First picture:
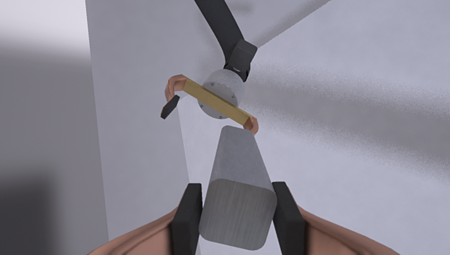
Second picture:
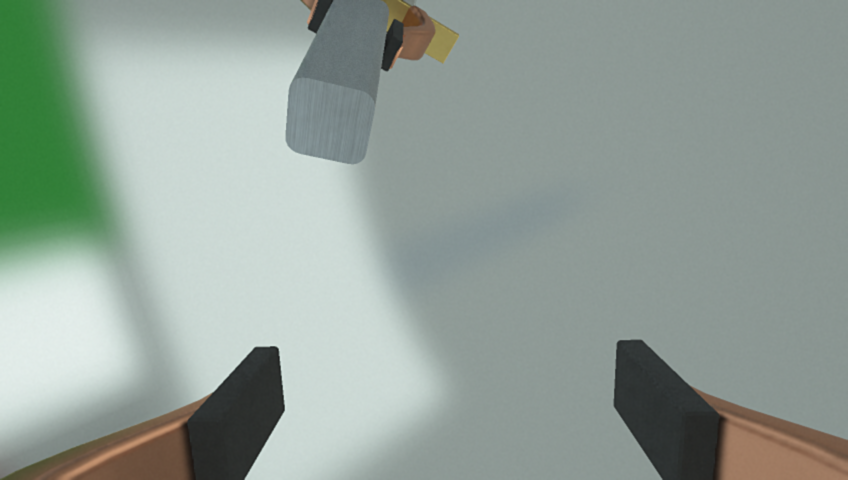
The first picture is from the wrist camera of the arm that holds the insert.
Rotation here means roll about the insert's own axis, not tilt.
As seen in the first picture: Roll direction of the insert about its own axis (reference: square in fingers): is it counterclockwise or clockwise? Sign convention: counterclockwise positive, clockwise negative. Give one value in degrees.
-15

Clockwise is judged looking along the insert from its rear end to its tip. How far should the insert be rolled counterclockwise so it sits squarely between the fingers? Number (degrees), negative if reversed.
15
